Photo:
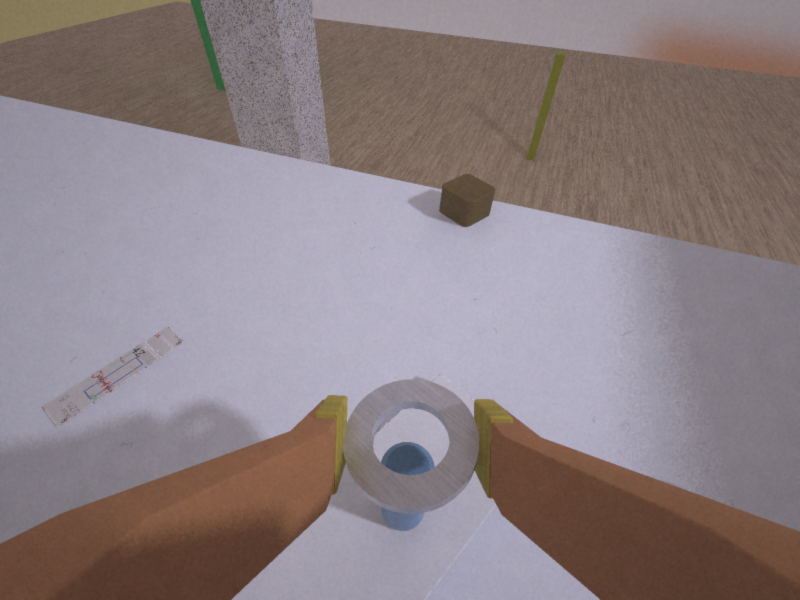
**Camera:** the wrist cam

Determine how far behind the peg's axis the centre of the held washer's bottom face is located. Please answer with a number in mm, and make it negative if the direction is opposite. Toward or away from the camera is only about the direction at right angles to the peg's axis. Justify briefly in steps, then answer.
Leading end at (411, 442), peg at (407, 467)
Gap along the axis ≈ 23.3 mm
Pushed straight on, it lands at (407, 470)
Its miss has a component of 3.5 px toward the viewer
Scale that way ≈ 3.1 px/mm
Offset = 3.5 / 3.1 = 1.1 mm
Answer: -1.1

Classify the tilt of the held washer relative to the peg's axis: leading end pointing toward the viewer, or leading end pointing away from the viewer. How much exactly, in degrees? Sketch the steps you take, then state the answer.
Leading end at (411, 442)
10 mm back along its center line: (409, 424)
If it were straight, that would be at (413, 427)
The difference has a component of 2.5 px away from the viewer
At about 3.56 px/mm, that's 2.5 / 3.56 = 0.7 mm
Its top leans asin(0.7 / 10) = 4° that way, so its leading end points toward the viewer
Answer: Toward, 4 deg

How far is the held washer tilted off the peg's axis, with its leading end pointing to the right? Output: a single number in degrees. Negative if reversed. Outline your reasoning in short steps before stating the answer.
Leading end at (411, 442)
10 mm back along its center line: (409, 424)
If it were straight, that would be at (413, 427)
The difference has a component of 3.7 px to the left
At about 3.73 px/mm, that's 3.7 / 3.73 = 1.0 mm
Its top leans asin(1.0 / 10) = 6° that way, so its leading end points to the right
Answer: +6

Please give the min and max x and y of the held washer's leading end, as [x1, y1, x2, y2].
[345, 386, 478, 513]

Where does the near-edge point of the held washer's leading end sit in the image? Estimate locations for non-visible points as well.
(401, 513)

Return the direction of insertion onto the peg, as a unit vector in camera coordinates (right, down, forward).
[-0.03, 0.68, 0.73]

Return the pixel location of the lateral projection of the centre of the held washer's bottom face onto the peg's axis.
(411, 438)
